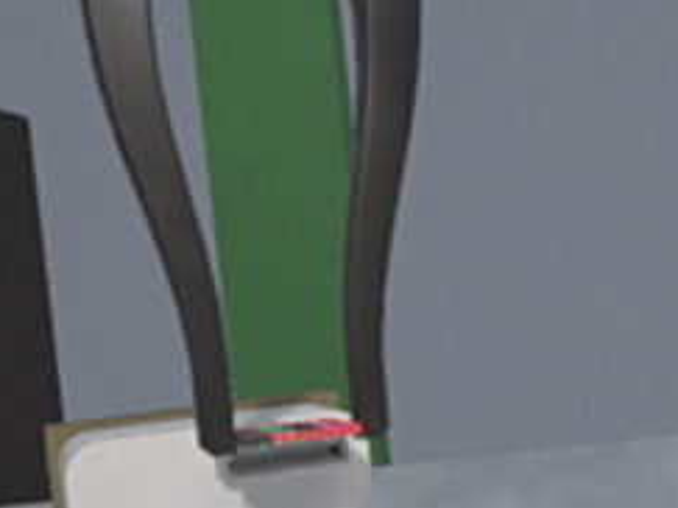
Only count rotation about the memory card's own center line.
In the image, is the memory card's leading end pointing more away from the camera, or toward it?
Away
